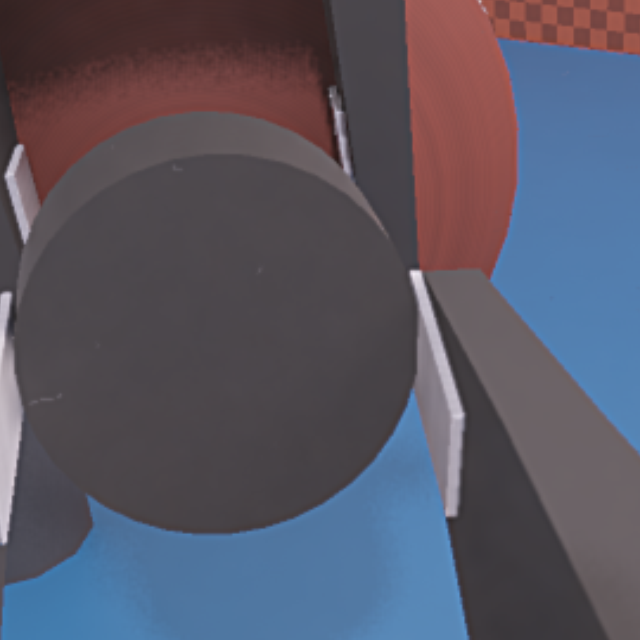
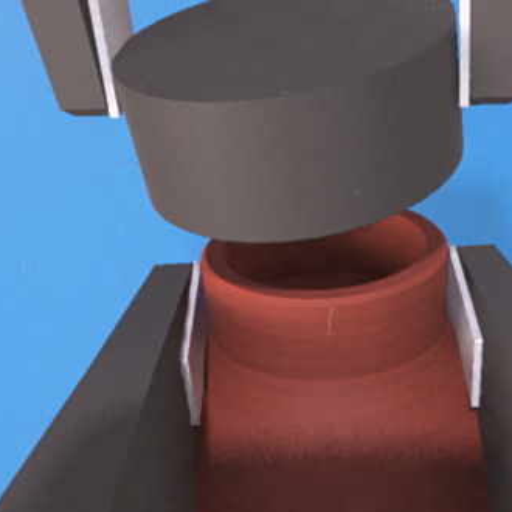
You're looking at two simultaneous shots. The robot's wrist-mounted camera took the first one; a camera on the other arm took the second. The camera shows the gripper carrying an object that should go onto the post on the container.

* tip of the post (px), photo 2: (324, 243)
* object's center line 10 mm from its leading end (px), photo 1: (215, 337)
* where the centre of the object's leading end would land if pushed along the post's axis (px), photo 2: (313, 268)
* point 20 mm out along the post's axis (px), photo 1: (205, 399)
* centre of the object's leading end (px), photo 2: (305, 164)
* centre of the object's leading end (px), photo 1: (206, 299)
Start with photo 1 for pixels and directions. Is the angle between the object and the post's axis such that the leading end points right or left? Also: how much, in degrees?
4° left
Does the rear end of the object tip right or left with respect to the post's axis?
right
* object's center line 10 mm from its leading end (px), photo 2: (290, 77)
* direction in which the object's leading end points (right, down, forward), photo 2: [0.13, 0.75, 0.65]
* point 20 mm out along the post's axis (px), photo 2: (313, 84)
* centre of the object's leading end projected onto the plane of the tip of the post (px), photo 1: (205, 244)
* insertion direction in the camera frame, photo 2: [0.04, 0.81, 0.59]
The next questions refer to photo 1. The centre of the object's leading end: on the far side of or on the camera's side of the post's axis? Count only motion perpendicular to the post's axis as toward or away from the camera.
camera's side
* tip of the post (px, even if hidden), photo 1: (204, 306)
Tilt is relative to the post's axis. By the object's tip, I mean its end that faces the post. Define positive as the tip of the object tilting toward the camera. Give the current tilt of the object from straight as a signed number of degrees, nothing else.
-5
